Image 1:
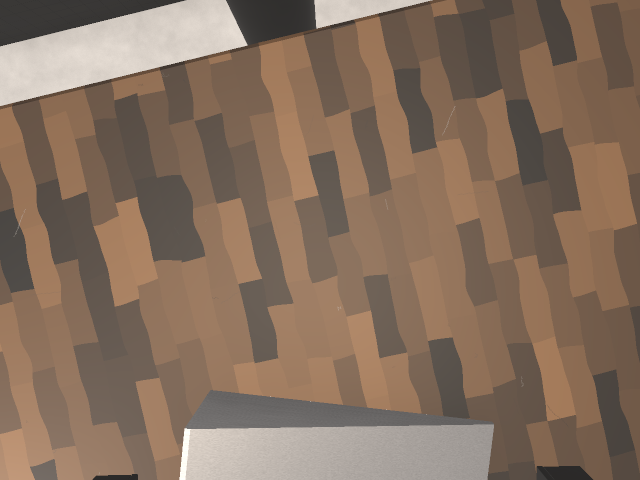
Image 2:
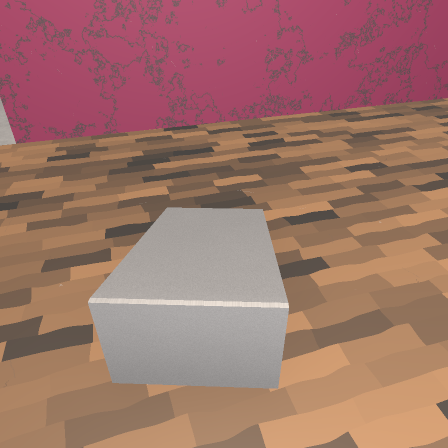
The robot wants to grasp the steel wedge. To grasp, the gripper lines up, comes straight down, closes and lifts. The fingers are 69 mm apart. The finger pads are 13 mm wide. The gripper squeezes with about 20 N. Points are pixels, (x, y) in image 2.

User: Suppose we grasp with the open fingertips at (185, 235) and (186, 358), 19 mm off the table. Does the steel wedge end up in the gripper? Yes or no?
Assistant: No
